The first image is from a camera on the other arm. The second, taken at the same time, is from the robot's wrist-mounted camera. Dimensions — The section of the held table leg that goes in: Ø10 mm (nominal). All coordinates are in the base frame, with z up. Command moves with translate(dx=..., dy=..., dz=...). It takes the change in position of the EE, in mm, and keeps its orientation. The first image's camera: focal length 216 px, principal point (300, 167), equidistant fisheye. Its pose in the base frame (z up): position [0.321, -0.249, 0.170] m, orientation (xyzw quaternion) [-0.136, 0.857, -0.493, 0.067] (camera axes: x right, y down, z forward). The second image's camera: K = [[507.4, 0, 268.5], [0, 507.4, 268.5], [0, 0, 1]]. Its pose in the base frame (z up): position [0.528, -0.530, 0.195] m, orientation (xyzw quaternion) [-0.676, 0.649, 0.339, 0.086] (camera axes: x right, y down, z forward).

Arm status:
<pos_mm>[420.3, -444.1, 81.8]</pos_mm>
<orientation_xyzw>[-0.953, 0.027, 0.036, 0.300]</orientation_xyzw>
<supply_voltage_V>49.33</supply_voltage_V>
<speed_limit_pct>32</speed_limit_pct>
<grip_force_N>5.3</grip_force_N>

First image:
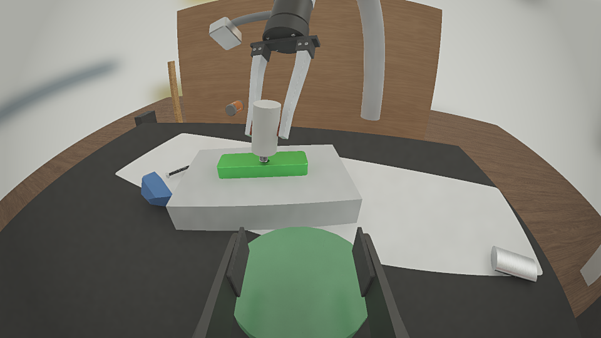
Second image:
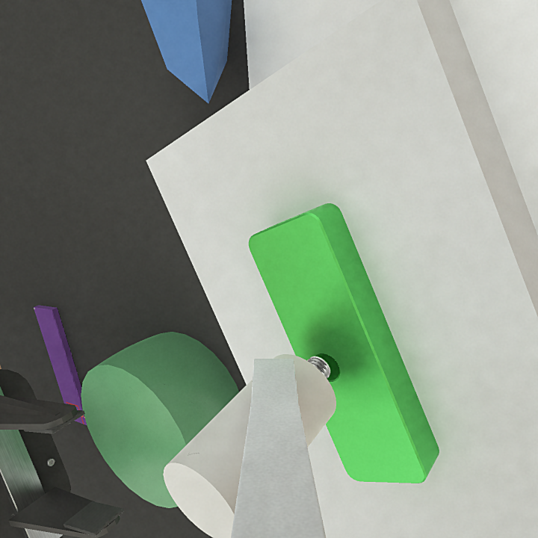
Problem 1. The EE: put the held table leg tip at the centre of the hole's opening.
translate(dx=-0.7, dy=-2.0, dz=-1.3)
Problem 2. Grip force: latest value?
5.3 N
